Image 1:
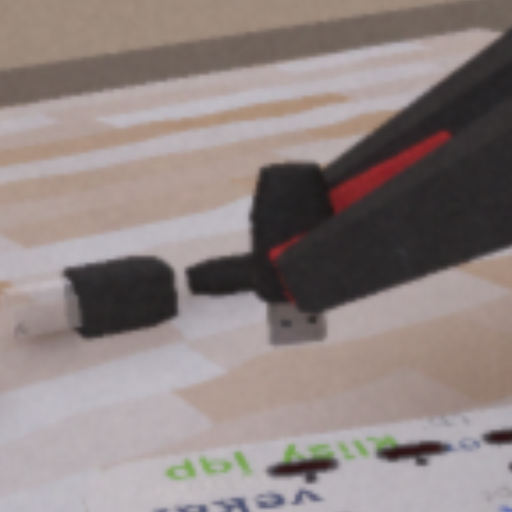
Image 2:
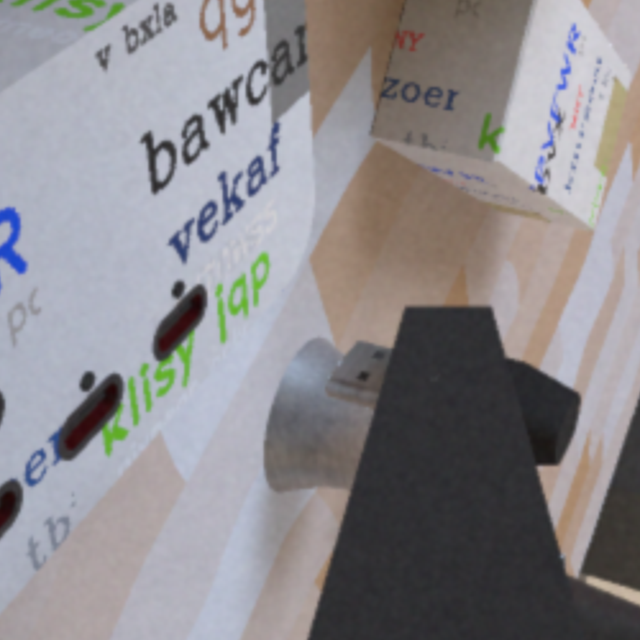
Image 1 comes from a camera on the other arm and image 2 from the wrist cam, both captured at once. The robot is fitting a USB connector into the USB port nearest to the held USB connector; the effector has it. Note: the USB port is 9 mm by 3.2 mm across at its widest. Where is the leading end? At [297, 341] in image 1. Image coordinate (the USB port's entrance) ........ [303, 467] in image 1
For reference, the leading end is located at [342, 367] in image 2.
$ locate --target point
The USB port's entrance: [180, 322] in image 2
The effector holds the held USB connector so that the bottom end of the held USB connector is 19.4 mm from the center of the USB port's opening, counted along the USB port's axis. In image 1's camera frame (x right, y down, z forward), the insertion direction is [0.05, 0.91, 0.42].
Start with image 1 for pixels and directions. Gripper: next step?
It's lined up and straight, so slide it straight in.
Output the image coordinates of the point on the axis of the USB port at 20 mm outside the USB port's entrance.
[297, 337]
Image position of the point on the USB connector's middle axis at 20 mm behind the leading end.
[291, 200]
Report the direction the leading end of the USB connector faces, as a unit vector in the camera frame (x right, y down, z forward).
[0.05, 0.91, 0.42]
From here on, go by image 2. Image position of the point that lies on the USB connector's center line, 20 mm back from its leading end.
[524, 417]
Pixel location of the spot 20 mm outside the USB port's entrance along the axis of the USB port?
[347, 367]
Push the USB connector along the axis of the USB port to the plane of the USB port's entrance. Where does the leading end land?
[180, 323]
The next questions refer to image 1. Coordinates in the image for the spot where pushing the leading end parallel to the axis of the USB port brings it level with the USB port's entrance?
[303, 467]
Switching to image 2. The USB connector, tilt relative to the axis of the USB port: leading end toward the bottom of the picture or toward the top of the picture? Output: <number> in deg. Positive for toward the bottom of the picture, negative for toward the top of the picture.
-0.1
